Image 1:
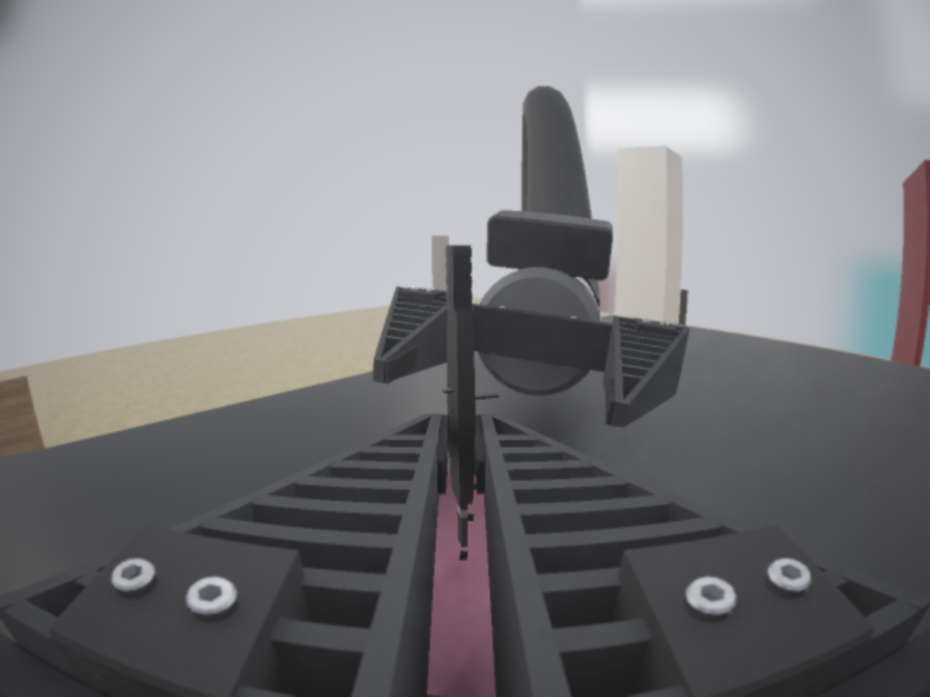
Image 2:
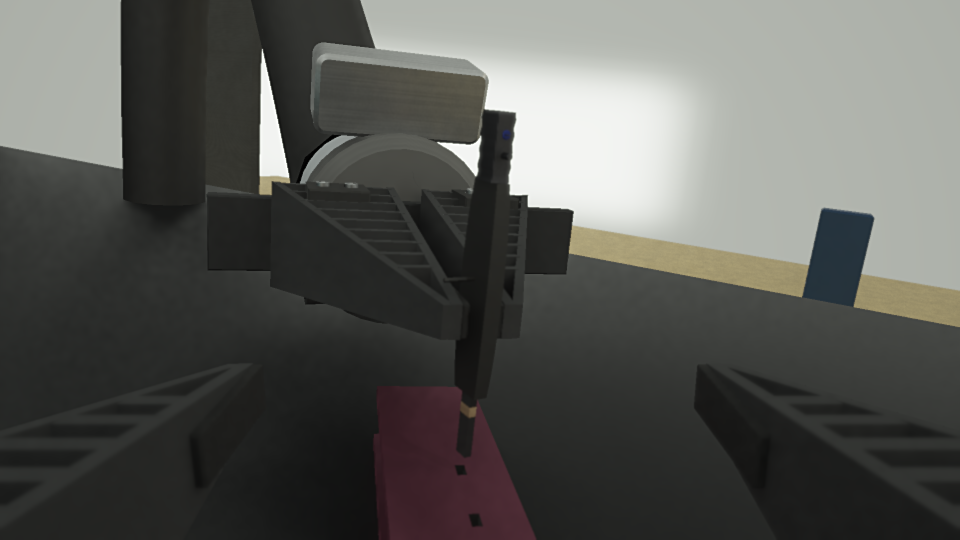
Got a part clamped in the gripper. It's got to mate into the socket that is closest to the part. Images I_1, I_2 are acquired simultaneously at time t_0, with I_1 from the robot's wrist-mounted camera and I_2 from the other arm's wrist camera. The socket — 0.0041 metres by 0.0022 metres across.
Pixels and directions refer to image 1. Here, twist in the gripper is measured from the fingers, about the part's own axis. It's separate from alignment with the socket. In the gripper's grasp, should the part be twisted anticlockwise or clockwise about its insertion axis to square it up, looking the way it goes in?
Clockwise
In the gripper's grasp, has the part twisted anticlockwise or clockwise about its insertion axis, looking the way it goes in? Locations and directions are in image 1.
Anticlockwise
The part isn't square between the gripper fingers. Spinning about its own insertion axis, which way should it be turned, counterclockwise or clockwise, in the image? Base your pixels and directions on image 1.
clockwise
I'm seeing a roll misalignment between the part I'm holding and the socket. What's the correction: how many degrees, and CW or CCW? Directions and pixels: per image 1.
21° CW
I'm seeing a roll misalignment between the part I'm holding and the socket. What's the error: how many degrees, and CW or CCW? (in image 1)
21° CCW
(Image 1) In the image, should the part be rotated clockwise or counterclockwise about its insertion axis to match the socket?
clockwise
